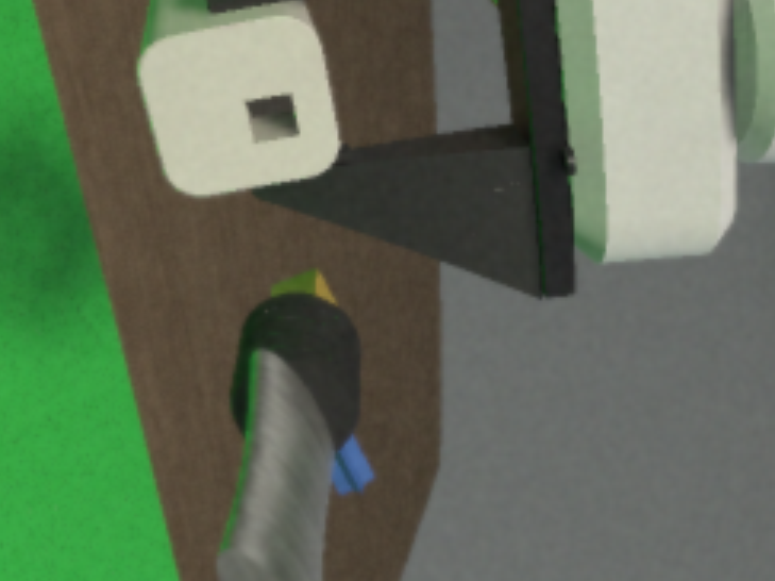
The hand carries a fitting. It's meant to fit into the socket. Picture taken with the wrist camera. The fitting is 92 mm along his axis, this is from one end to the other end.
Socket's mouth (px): [272, 118]
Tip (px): [305, 295]
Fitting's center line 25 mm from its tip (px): [295, 395]
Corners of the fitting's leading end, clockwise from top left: [272, 284], [317, 266], [338, 306], [294, 322]
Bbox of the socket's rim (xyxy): [244, 93, 300, 143]
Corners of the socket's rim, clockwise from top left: [244, 101], [291, 93], [300, 135], [253, 143]
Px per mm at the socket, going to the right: 6.5
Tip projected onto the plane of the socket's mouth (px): [287, 186]
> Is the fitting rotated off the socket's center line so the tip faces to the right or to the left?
Right
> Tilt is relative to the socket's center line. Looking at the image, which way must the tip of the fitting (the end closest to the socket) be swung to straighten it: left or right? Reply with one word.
left
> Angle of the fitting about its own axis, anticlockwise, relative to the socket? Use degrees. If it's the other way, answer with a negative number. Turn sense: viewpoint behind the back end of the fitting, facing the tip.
16
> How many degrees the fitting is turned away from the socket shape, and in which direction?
16° counterclockwise
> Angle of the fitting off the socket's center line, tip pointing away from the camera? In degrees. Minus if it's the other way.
0
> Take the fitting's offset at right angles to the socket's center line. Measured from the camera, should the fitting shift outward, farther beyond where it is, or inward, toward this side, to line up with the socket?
Inward
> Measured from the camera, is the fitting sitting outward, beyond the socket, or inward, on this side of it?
Outward
